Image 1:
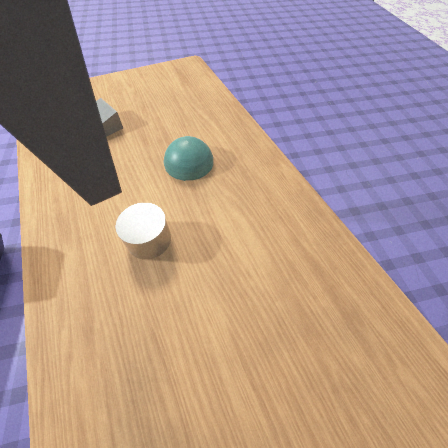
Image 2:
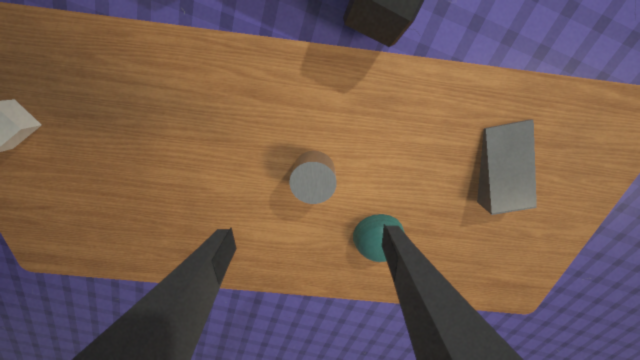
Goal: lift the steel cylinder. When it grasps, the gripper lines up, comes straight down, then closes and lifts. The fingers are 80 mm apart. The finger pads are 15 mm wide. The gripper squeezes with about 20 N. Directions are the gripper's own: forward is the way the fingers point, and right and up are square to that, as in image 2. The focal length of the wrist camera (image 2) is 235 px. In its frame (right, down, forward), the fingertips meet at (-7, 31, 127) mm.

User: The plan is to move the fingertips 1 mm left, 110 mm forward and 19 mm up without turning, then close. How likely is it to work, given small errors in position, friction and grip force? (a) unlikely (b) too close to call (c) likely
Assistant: a

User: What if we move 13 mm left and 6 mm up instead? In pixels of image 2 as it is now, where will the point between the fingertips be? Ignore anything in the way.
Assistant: (282, 227)

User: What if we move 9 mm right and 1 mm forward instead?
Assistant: (325, 234)

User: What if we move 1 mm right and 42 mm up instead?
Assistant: (305, 165)

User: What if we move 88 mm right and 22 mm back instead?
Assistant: (502, 265)

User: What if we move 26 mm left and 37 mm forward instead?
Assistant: (273, 202)

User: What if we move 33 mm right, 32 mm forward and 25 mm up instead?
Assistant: (361, 169)

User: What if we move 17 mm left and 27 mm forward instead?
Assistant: (284, 210)
